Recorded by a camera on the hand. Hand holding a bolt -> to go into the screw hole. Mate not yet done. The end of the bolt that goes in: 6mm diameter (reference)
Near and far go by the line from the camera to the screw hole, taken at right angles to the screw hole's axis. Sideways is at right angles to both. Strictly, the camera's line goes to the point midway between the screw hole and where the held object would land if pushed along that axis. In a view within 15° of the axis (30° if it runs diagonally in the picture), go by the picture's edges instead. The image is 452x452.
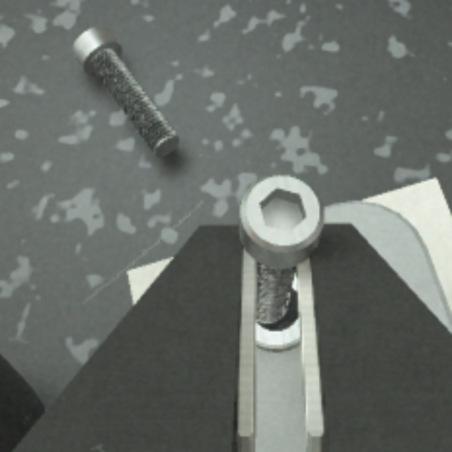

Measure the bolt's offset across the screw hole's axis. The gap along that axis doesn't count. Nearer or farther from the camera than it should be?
nearer

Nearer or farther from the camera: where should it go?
farther

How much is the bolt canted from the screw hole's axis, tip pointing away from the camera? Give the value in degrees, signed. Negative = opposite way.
5

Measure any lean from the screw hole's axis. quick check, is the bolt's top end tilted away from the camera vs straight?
no

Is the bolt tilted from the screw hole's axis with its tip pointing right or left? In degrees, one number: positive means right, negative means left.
-10

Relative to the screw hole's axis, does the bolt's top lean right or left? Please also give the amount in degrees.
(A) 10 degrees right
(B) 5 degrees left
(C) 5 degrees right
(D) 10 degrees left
A
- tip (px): (266, 302)
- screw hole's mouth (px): (276, 306)
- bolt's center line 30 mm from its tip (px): (282, 214)
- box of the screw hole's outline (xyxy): [251, 281, 301, 331]
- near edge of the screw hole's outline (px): (285, 329)
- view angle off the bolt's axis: 18 degrees
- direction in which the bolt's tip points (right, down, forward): [-0.03, 0.56, 0.82]
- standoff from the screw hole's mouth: 10.6 mm
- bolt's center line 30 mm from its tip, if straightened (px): (228, 213)
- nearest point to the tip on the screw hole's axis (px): (265, 280)
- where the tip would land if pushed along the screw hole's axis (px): (276, 327)
